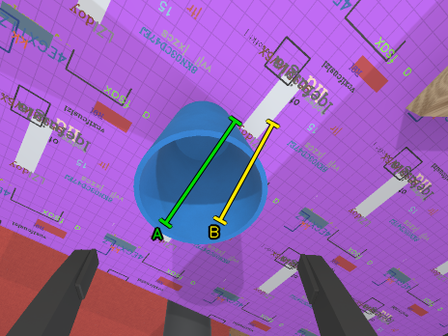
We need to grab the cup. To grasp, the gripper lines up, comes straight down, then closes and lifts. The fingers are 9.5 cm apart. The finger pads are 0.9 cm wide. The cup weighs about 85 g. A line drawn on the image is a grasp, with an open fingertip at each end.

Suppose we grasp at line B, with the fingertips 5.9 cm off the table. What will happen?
It slips out as the fingers close.
